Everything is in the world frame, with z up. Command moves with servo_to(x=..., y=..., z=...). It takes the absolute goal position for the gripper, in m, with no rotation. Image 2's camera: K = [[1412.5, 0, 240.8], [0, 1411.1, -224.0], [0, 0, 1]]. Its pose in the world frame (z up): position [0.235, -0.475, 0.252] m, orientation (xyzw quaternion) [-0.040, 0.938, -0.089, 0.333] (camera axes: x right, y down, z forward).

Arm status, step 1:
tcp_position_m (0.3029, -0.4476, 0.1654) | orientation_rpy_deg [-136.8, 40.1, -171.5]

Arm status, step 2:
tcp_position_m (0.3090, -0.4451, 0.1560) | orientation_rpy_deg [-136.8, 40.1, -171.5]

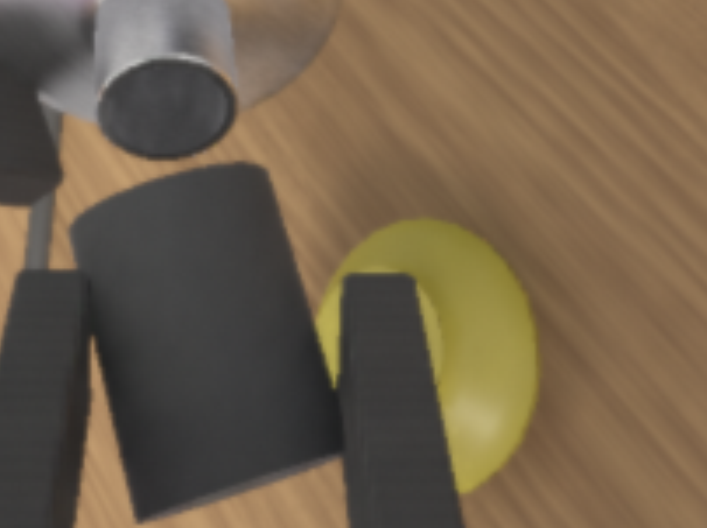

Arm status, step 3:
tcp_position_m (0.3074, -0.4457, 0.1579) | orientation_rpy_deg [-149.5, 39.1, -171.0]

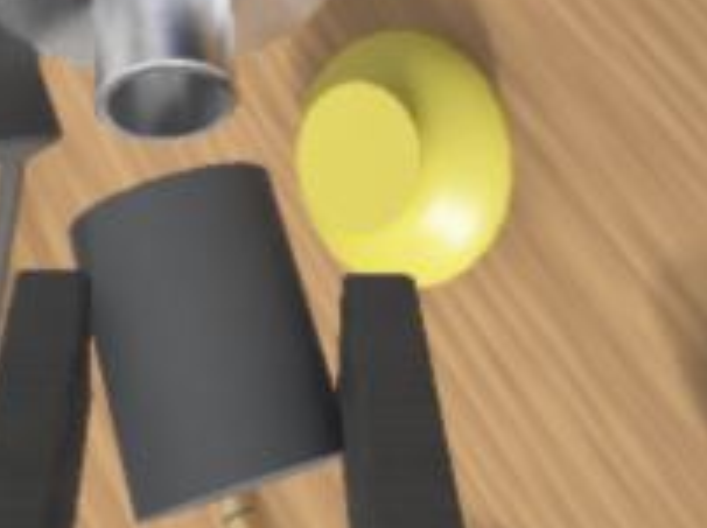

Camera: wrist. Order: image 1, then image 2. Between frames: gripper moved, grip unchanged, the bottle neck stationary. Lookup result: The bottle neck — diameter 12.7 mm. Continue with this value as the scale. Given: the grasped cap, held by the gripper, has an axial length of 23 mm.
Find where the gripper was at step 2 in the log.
(0.3090, -0.4451, 0.1560)
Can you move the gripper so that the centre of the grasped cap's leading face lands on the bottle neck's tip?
servo_to(x=0.3096, y=-0.4532, z=0.1573)
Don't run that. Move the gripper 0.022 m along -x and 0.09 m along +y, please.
servo_to(x=0.2854, y=-0.3557, z=0.1579)
